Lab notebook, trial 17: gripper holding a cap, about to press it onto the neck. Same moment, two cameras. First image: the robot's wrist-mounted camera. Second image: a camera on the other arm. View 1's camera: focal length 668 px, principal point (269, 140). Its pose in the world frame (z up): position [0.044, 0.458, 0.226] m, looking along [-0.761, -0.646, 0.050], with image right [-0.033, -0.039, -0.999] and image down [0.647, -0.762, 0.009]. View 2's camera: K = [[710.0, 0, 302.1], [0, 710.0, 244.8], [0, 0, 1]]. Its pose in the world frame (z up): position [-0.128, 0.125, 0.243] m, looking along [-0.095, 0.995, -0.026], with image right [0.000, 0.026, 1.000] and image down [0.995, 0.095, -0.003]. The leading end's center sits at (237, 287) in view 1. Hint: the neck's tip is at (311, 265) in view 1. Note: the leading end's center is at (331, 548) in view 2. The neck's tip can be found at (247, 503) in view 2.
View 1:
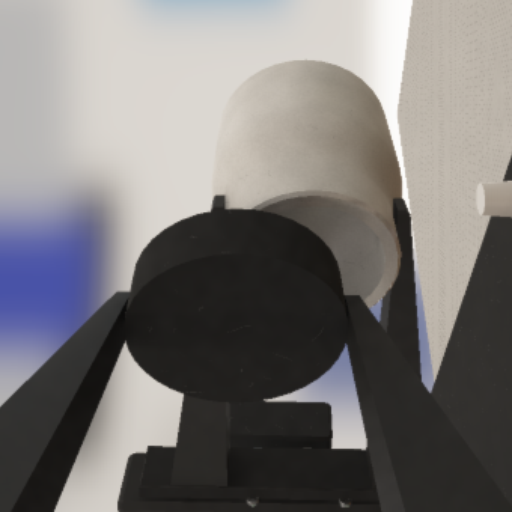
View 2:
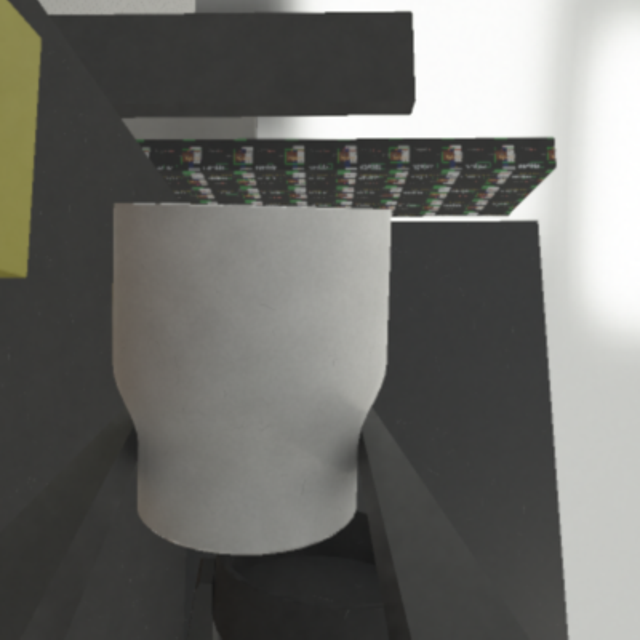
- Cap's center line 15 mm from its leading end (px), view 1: (236, 331)
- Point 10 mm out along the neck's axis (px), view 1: (312, 289)
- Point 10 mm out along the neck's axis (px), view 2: (247, 543)
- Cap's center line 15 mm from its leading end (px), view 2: (327, 608)
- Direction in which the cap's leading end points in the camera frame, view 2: [0.06, -1.00, -0.01]
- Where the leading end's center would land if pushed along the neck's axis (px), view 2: (332, 500)
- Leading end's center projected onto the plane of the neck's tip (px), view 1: (239, 257)
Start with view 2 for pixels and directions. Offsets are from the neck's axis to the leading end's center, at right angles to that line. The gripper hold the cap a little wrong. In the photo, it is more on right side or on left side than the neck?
Right side
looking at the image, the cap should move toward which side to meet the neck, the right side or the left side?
the left side
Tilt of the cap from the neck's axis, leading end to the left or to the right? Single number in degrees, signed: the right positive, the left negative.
2
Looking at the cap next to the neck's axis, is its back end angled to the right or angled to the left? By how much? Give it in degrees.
Left, 2 deg
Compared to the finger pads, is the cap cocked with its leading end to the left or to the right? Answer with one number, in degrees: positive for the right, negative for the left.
2
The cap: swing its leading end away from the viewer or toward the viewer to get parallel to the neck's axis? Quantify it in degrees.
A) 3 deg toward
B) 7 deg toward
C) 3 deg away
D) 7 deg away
A
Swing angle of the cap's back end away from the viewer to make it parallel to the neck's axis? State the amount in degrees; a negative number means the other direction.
3
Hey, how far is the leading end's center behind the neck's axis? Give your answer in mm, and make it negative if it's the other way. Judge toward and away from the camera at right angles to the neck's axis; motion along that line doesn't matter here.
3.1
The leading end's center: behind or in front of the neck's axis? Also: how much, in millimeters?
Behind, 3.1 mm
